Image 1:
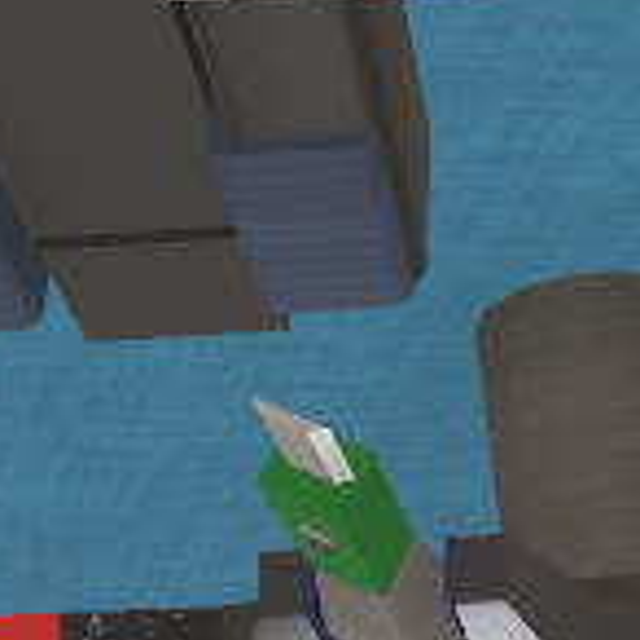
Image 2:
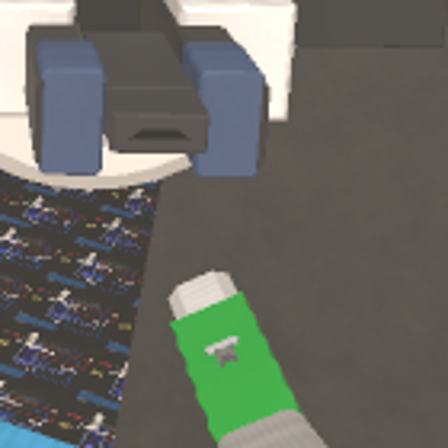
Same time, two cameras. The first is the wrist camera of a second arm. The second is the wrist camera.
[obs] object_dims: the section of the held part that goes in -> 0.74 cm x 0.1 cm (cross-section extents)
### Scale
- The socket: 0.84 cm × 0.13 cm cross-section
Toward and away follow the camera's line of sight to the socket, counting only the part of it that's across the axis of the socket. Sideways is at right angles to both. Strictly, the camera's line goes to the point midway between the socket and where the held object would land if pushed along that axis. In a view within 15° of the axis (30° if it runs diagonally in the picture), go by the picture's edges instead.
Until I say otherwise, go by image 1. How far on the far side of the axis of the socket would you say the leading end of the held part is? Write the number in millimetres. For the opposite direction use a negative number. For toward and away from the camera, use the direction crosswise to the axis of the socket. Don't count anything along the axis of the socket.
6
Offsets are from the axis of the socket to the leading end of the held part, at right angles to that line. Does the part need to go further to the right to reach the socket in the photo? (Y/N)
N
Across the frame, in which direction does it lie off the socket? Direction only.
right
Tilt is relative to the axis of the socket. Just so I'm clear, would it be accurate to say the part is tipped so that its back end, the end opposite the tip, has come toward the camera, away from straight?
No
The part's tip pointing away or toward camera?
toward
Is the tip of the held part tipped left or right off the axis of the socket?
left
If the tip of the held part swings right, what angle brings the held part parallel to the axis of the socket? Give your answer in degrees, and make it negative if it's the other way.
4
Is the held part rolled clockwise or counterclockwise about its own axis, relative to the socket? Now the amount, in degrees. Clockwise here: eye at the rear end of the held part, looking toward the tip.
counterclockwise, 27°
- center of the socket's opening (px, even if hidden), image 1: [193, 300]
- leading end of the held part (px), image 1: [286, 418]
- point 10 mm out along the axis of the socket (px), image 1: [223, 370]
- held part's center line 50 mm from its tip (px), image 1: [396, 608]
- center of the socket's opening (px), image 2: [160, 134]
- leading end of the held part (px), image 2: [196, 282]
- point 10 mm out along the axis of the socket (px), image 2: [170, 159]
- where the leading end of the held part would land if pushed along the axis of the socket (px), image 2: [157, 182]
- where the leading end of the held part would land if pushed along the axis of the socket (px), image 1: [202, 208]
